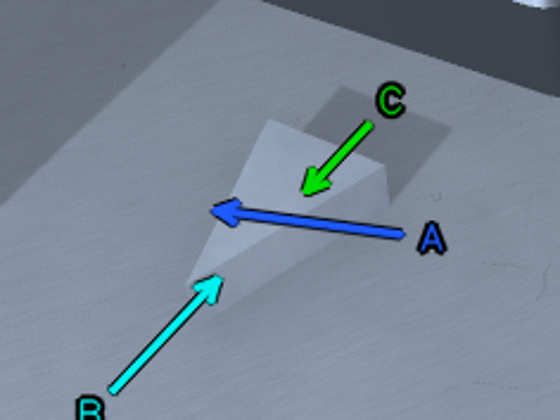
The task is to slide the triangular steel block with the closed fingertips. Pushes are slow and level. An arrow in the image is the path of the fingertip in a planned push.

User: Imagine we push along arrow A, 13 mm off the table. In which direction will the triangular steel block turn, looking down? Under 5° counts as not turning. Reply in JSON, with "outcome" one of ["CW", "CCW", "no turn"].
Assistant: {"outcome": "CW"}

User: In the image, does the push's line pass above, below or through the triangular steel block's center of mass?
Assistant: Below it

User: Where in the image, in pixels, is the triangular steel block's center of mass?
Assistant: (287, 205)

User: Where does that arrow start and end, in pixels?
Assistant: From (400, 234) to (216, 210)
